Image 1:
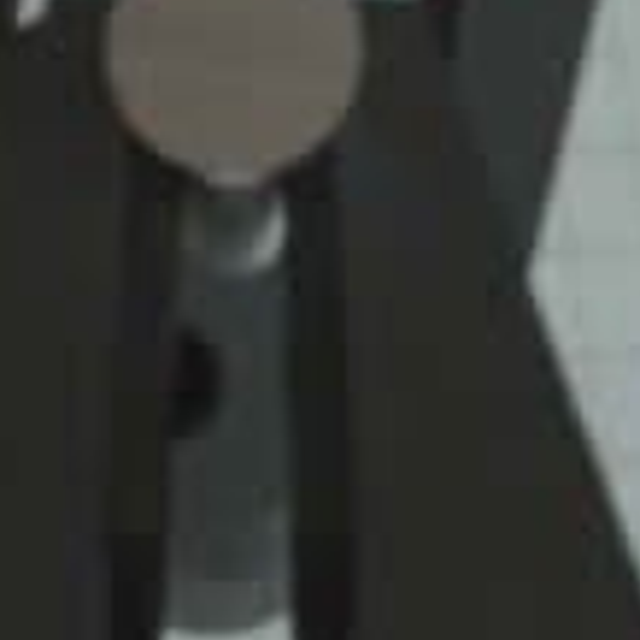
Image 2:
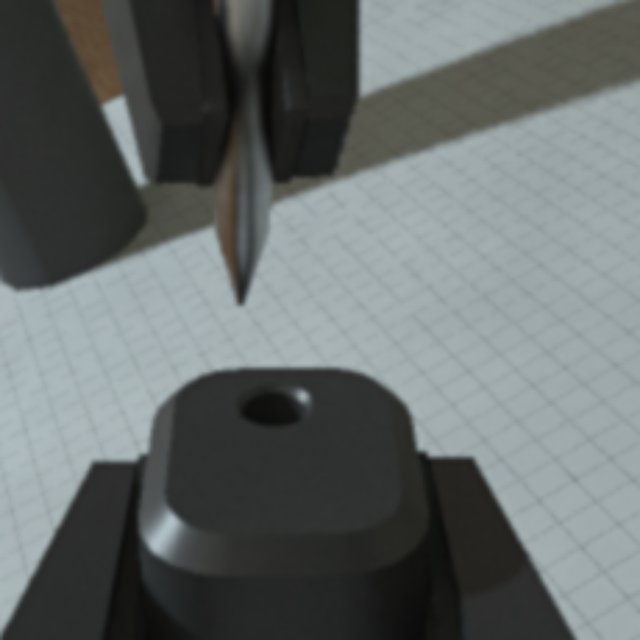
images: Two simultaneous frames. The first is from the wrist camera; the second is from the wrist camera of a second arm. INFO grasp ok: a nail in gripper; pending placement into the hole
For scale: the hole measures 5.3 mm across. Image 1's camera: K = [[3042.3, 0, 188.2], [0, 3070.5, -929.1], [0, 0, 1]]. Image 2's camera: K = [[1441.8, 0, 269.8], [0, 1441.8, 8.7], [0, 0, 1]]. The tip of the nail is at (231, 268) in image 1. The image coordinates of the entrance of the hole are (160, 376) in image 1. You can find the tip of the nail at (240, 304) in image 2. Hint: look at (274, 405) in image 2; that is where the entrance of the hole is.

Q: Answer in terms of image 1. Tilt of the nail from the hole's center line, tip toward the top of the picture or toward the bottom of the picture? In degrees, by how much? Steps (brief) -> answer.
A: Tip at (231, 268)
20 mm back along its center line: (233, 118)
If it were straight, that would be at (252, 124)
The difference has a component of 5.7 px toward the top of the picture
At about 25.86 px/mm, that's 5.7 / 25.86 = 0.2 mm
Its back end leans asin(0.2 / 20) = 1° that way, so its tip points toward the bottom of the picture
Answer: Down, 1°
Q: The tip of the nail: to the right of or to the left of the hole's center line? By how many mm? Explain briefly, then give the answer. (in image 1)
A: Tip at (231, 268), hole at (160, 376)
Gap along the axis ≈ 10.7 mm
Pushed straight in, it lands at (222, 332)
Its miss has a component of 61.6 px to the right
Scale that way ≈ 21.17 px/mm
Offset = 61.6 / 21.17 = 2.9 mm
Answer: Right, 2.9 mm
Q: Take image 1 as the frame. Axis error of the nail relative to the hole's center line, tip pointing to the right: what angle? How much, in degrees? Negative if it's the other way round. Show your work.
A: Tip at (231, 268)
20 mm back along its center line: (233, 118)
If it were straight, that would be at (252, 124)
The difference has a component of 19.2 px to the left
At about 25.4 px/mm, that's 19.2 / 25.4 = 0.8 mm
Its back end leans asin(0.8 / 20) = 2° that way, so its tip points to the right
Answer: 2
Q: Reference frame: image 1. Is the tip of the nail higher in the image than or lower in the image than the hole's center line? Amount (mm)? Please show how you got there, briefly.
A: Tip at (231, 268), hole at (160, 376)
Gap along the axis ≈ 10.7 mm
Pushed straight in, it lands at (222, 332)
Its miss has a component of 45.1 px toward the top of the picture
Scale that way ≈ 22.5 px/mm
Offset = 45.1 / 22.5 = 2.0 mm
Answer: Higher, 2.0 mm
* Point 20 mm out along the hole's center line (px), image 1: (171, 255)
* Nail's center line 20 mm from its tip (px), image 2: (245, 64)
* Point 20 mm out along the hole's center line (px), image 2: (270, 181)
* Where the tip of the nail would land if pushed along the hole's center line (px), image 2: (243, 422)
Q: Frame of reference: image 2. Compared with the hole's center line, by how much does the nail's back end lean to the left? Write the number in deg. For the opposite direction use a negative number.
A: -2
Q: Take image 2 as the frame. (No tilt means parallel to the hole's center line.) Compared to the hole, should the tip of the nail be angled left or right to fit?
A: Right.
